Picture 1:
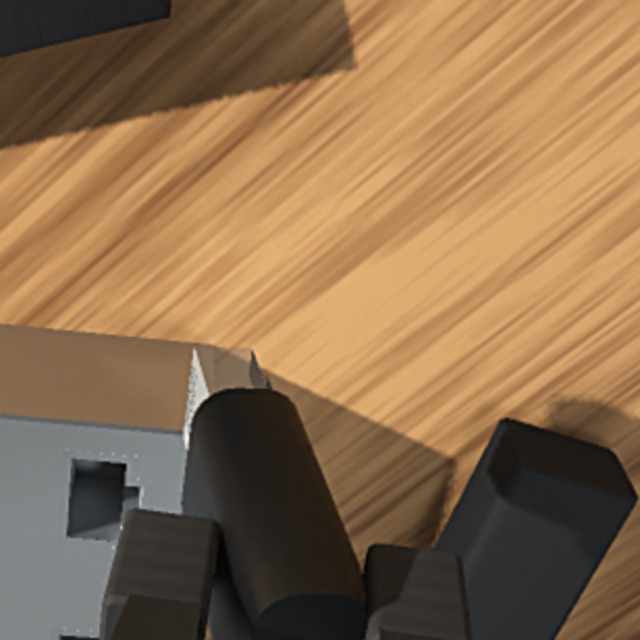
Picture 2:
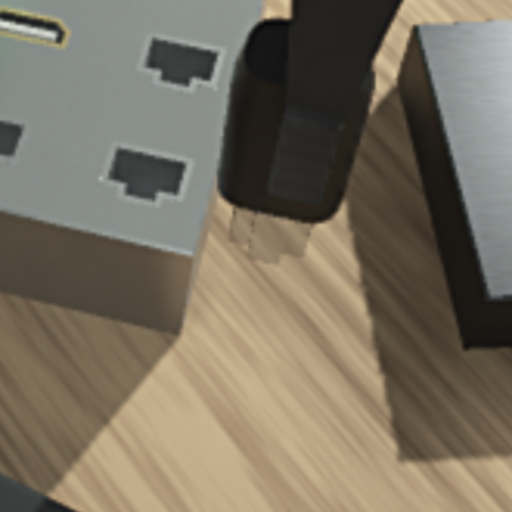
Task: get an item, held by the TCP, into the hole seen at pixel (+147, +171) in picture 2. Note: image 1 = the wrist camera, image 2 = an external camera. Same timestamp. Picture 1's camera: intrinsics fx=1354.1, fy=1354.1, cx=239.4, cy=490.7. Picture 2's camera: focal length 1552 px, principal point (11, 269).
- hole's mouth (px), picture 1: (96, 500)
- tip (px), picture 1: (217, 392)
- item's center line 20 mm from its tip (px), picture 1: (246, 487)
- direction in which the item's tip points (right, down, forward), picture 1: [-0.17, -0.55, 0.82]
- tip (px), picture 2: (270, 231)
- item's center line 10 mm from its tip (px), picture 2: (276, 200)
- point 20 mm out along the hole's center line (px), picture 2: (155, 93)
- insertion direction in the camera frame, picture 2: [0.01, 0.55, 0.84]
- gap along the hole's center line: 0.89 cm
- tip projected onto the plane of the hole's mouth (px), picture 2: (262, 263)
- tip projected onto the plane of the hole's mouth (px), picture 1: (215, 356)

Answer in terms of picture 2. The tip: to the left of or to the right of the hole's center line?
right

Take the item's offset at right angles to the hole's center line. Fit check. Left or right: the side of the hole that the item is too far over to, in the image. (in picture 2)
Right

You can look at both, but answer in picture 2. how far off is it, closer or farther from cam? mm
closer, 14.4 mm

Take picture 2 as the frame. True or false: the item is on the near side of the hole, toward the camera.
True

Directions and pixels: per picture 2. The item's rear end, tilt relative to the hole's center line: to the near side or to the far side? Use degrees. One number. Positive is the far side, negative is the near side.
-8

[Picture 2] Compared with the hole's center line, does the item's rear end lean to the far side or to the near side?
near side
